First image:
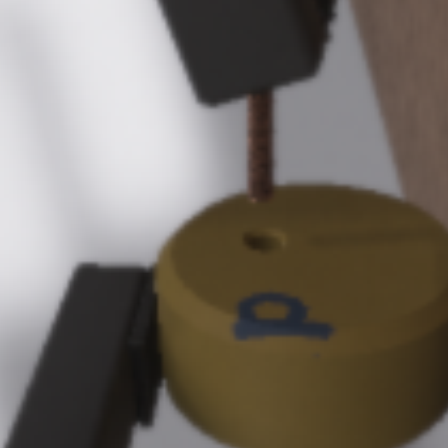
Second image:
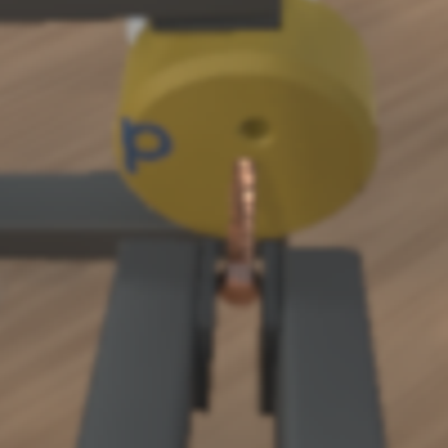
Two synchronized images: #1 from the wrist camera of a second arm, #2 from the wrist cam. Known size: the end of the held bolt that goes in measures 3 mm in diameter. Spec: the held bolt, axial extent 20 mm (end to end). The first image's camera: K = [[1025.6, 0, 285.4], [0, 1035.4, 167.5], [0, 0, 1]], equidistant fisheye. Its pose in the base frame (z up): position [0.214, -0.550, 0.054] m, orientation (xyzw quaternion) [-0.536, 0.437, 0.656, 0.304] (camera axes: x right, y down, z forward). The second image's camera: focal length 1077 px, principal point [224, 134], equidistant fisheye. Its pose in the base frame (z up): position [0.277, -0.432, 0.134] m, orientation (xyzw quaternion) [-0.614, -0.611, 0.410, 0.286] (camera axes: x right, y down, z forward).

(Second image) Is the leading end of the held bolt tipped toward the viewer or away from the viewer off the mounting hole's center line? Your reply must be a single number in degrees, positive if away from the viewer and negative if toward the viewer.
0

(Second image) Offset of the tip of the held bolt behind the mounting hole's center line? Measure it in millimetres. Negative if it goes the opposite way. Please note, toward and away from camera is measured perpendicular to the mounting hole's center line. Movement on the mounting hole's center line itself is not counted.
-0.3

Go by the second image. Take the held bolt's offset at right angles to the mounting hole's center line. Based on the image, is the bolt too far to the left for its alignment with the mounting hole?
Yes

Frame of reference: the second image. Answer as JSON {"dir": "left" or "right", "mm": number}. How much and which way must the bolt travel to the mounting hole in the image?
{"dir": "right", "mm": 1.3}
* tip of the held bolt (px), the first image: [261, 196]
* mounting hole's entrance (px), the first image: [265, 239]
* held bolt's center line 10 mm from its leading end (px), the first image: [260, 111]
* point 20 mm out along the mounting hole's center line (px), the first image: [264, 72]
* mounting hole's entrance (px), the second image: [255, 132]
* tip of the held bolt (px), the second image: [244, 165]
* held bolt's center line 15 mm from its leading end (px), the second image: [240, 259]
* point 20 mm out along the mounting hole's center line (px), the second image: [251, 253]
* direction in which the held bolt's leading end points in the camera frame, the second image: [0.04, -0.71, 0.70]
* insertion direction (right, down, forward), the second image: [0.04, -0.71, 0.70]
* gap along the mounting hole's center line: 6.1 mm
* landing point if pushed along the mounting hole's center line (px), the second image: [245, 131]
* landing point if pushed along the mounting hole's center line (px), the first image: [261, 245]
